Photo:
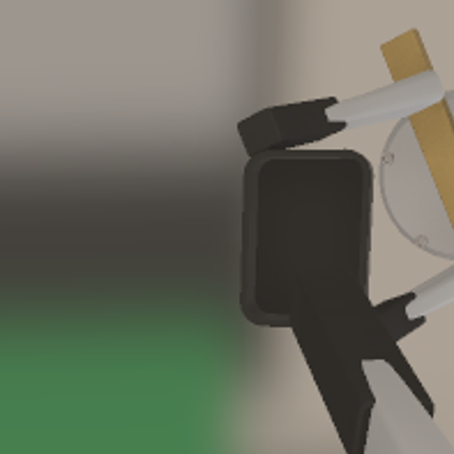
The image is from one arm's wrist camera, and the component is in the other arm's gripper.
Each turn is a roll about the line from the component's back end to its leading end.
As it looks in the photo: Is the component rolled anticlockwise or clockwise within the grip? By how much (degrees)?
clockwise, 24°

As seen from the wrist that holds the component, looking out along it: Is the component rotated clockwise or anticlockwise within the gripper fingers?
anticlockwise
